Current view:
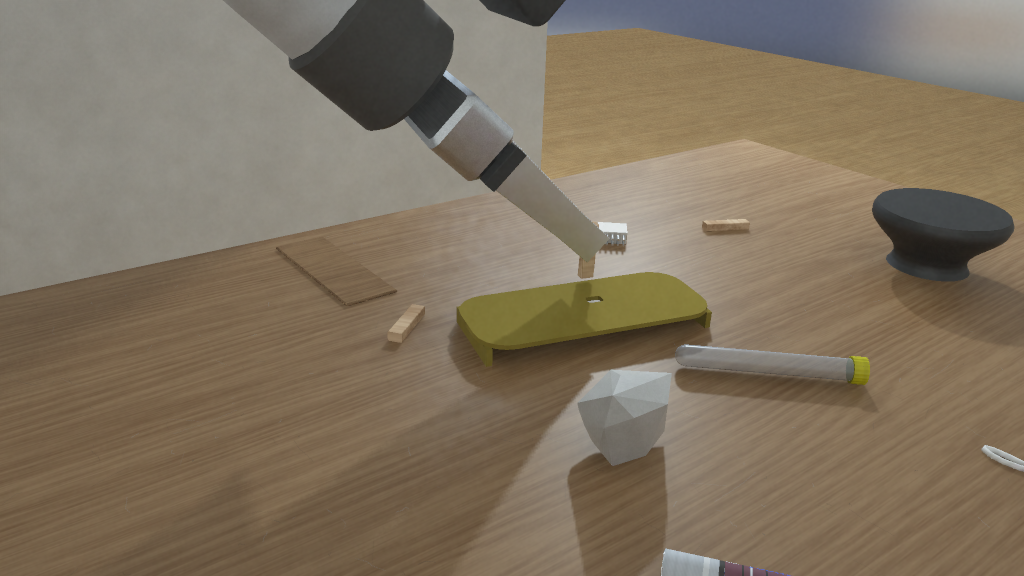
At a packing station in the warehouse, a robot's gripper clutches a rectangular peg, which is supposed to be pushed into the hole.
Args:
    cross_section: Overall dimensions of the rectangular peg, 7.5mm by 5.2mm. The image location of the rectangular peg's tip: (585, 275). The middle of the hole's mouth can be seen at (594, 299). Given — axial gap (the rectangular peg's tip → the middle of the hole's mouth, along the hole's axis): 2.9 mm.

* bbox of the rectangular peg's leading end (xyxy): [577, 273, 593, 278]
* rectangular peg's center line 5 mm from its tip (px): (586, 267)
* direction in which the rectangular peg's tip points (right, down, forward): [-0.05, 0.88, 0.47]
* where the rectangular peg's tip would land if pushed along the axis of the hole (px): (585, 280)

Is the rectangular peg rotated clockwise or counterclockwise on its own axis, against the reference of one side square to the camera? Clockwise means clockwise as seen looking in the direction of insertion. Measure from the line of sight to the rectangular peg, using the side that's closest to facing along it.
counterclockwise

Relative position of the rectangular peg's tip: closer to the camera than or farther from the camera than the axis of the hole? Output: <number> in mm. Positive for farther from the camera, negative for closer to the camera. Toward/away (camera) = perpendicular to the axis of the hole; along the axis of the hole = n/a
21.4

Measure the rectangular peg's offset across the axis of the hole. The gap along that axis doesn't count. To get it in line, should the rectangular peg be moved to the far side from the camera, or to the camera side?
To the camera side, 21.4 mm.

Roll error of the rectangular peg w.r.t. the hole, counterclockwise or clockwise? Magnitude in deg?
Can't tell exactly from this view: somewhere between 17° clockwise and 17° counterclockwise. I'd look again from closer, or from another side.
